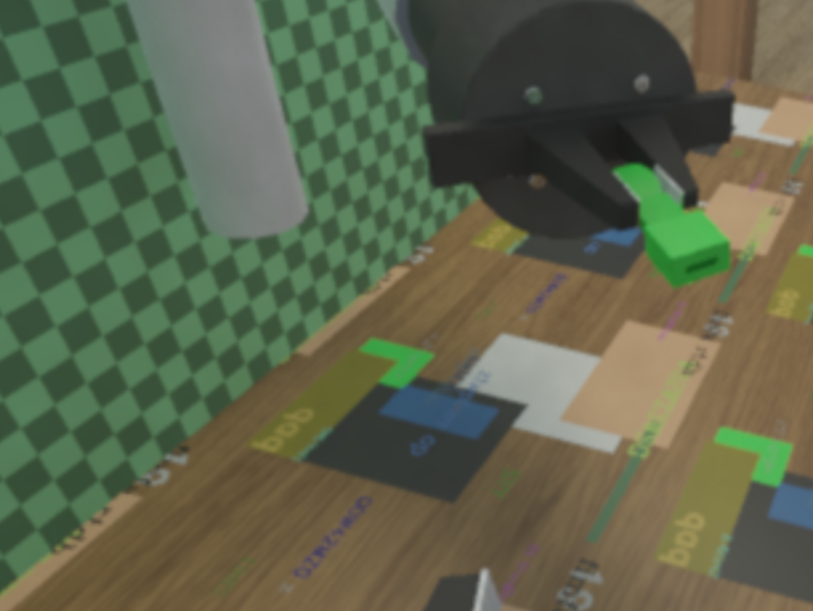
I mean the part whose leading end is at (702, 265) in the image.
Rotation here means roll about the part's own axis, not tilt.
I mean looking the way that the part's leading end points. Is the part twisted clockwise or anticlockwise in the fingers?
Clockwise

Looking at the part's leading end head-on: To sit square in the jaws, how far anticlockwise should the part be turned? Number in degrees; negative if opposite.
-6.1

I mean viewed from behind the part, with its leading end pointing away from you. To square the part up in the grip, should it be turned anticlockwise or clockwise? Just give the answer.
Anticlockwise
